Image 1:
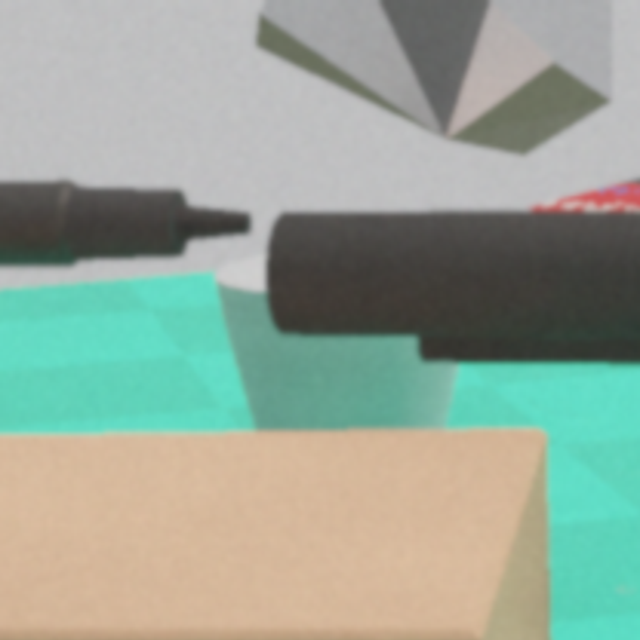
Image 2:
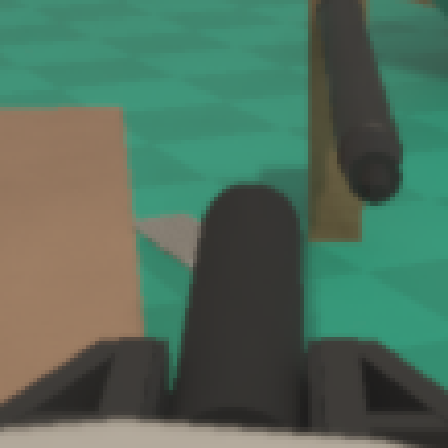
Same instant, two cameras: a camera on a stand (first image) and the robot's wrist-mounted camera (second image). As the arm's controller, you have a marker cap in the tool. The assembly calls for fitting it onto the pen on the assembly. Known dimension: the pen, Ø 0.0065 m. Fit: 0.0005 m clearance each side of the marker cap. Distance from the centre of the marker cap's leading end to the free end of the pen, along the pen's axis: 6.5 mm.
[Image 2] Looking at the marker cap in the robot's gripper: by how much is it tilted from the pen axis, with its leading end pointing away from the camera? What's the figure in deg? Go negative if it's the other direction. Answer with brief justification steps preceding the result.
If it were straight, the marker cap would be seen about 17° from end-on
It's seen about 17° from end-on
Its tail end leans 17 - 17 = 0°
=> 0
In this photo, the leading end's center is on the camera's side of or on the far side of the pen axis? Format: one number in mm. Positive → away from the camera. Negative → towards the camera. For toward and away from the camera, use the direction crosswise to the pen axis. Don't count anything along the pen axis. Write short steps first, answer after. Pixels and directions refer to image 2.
Image 2: leading end at (250, 230), pen at (378, 194)
Image 1: leading end at (281, 273), pen at (249, 223)
Let g be the gap along the axis, d the offset away from image 2's camera, and s the offset to the right in image 2
s ≈ -13.2 mm
In image 2 it looks 0.7 mm out along the axis: 0.28 g + 0.95 d + 0.15 s = 0.7
In image 1 it looks 2.6 mm out along the axis: 0.96 g + 0.07 d + 0.28 s = 2.6
Solving: g = 6.5 mm, d = 0.9 mm
=> 0.9
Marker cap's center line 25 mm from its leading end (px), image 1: (586, 274)
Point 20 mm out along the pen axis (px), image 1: (478, 222)
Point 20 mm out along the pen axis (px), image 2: (391, 254)
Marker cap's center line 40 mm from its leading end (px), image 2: (239, 388)
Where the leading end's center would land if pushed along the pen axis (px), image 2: (252, 211)
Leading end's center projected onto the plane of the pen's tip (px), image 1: (204, 273)
